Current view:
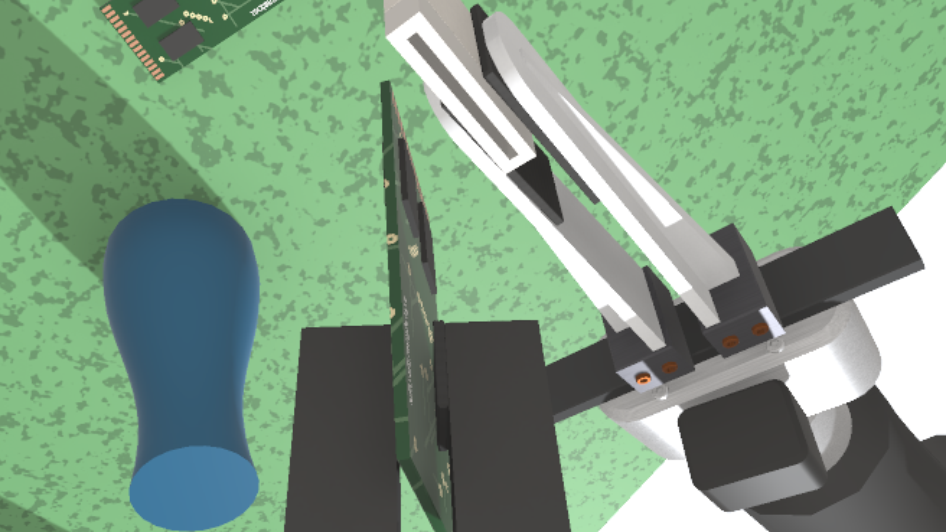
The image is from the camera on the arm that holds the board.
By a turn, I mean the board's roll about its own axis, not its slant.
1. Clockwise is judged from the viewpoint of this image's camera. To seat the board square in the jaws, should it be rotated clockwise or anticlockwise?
Clockwise

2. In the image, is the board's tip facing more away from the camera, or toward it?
Away

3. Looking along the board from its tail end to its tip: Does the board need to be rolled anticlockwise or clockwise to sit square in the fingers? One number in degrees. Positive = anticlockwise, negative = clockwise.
-11.1

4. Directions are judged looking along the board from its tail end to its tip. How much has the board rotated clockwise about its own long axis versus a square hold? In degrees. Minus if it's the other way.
-11.1
